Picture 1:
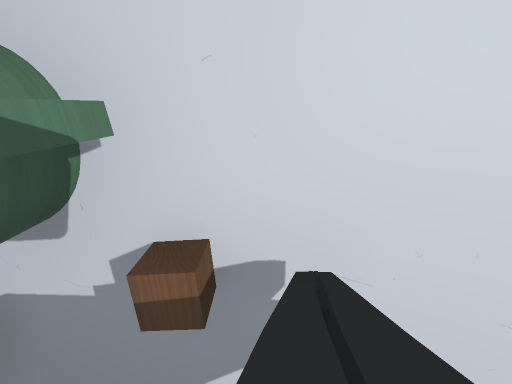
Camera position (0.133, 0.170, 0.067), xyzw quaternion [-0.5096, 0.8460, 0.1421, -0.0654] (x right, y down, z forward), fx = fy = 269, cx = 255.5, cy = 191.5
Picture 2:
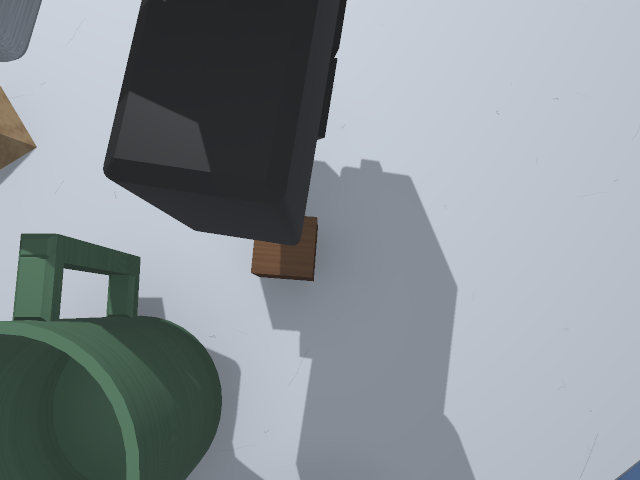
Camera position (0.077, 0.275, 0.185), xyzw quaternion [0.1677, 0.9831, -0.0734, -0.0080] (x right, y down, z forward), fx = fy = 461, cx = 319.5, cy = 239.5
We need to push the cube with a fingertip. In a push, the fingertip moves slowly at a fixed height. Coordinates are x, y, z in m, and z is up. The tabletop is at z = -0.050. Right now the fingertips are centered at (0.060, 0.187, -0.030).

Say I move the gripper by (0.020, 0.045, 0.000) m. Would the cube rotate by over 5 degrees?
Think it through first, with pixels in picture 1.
The push goes from (312, 284) to (197, 289).
In picture 1, it goes mostly left.
The center of mass is at (177, 282). Projected to the push's height, it's at (172, 290).
The push's line passes through the center of mass.
Pushing left, through the center of mass, slides it with almost no turn.
Answer: No.
